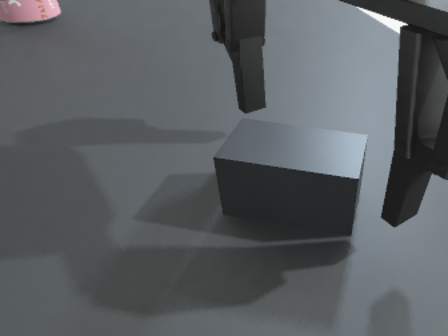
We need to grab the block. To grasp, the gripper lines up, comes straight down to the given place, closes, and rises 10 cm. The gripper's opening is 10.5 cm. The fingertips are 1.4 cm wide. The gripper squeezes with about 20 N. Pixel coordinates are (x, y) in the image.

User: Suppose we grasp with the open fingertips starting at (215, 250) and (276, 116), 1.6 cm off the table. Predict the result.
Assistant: It's held firmly, and lifts cleanly.
